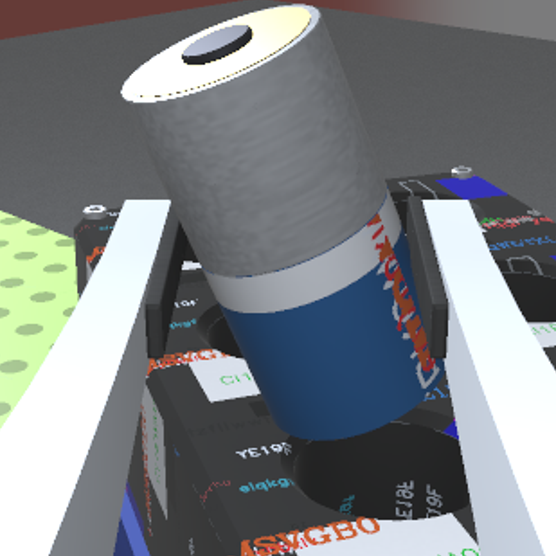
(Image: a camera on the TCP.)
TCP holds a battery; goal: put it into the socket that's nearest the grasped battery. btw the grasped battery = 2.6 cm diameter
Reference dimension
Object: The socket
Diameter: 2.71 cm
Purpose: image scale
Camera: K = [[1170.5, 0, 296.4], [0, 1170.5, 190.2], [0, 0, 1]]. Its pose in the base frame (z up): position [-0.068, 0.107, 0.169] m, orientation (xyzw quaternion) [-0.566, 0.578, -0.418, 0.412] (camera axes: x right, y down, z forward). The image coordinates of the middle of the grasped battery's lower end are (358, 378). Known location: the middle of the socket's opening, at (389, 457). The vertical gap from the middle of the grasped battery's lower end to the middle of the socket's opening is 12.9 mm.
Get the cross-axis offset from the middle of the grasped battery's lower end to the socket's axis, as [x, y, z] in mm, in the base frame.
[1.0, -4.5, 0.0]
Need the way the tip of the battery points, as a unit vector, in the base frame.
[0.09, -0.36, -0.93]
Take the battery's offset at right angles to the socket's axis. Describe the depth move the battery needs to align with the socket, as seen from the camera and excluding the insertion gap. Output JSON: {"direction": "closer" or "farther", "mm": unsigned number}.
{"direction": "farther", "mm": 1.4}
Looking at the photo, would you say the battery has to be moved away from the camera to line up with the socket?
Yes
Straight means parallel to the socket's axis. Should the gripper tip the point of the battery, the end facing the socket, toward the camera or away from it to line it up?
Toward the camera
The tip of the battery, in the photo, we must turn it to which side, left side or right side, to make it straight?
left
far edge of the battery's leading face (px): (357, 328)
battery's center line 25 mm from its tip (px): (293, 224)
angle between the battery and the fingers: 87.9°
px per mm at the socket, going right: 7.1
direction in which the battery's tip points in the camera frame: [0.36, 0.85, 0.38]
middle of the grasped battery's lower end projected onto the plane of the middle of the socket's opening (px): (357, 461)
